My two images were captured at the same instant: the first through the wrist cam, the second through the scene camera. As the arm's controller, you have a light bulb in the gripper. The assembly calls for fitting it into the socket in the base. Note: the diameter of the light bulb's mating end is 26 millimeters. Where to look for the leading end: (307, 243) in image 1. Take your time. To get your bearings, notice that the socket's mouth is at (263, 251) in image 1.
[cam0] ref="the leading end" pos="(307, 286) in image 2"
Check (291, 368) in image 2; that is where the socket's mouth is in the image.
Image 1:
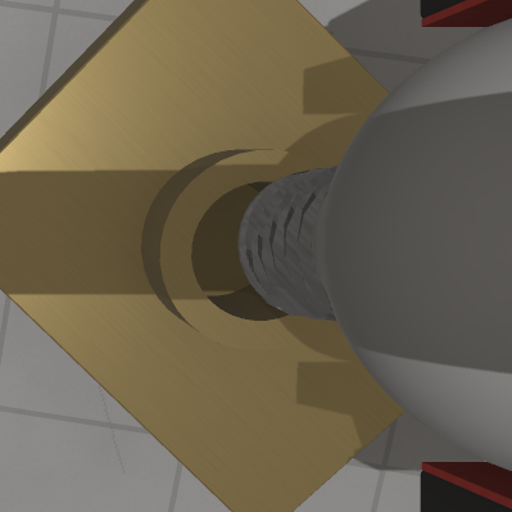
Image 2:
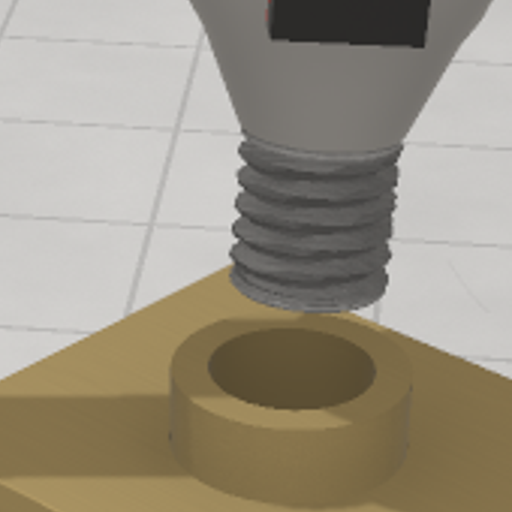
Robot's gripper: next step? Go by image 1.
Tilt the light bulb's rear end 7° toward the bottom of the picture, pivoting on its leading end. Move the light bulb 3.6 mm toward the bottom of the picture and 1.1 mm to the near side. Then guide it straight in.

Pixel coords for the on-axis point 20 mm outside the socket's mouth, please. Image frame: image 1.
(313, 267)

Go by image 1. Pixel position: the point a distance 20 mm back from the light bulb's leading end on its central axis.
(378, 243)

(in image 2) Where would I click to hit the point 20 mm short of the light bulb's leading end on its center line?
(318, 164)

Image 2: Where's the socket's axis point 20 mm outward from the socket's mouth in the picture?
(297, 255)

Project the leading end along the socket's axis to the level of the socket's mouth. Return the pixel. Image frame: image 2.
(303, 358)

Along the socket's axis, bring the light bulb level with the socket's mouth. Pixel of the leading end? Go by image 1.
(274, 235)

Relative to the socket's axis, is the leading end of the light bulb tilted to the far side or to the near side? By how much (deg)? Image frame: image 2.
7° to the near side

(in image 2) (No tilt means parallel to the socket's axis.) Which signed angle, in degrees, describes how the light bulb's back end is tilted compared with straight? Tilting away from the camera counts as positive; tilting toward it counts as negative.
+7°
